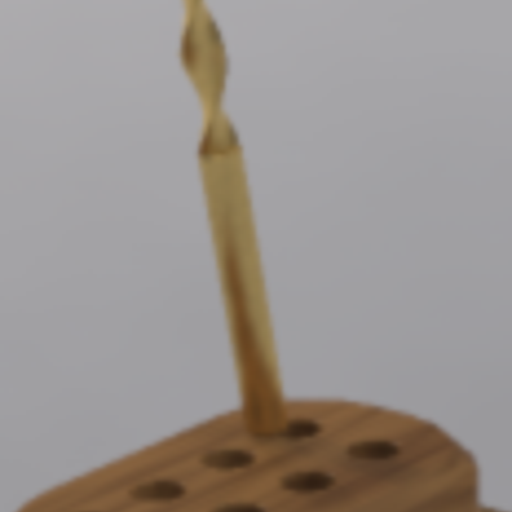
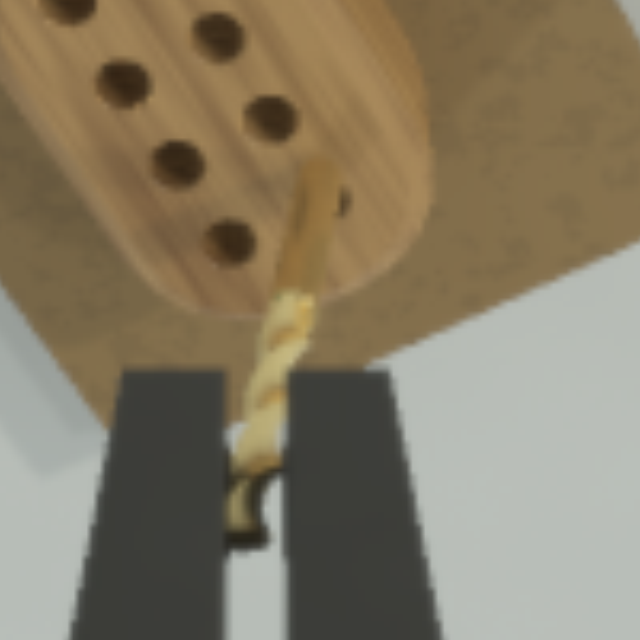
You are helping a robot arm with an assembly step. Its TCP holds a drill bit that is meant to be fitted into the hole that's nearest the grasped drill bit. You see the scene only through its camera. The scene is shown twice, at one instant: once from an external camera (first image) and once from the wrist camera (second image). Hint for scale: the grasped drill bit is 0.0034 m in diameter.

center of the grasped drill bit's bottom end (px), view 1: [267, 428]
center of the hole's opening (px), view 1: [295, 428]
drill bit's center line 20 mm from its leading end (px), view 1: [227, 197]
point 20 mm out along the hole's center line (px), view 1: [287, 181]
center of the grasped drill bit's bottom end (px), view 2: [320, 177]
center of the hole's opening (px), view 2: [321, 200]
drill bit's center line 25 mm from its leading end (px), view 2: [289, 320]
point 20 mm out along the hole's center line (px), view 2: [327, 356]
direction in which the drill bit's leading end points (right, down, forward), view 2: [0.10, -0.36, 0.93]
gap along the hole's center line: 0 mm
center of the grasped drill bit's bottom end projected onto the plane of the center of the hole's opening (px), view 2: [320, 174]
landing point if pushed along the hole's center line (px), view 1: [267, 433]

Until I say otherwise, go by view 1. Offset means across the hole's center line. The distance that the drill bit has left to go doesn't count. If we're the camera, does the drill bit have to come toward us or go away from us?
away from us

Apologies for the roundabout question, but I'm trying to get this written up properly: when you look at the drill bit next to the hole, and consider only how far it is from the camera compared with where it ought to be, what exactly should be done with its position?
Move it farther from the camera

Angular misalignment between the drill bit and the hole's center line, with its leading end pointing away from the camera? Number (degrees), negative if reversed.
9

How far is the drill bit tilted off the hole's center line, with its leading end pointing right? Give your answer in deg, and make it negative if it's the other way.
7

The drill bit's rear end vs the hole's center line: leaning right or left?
left
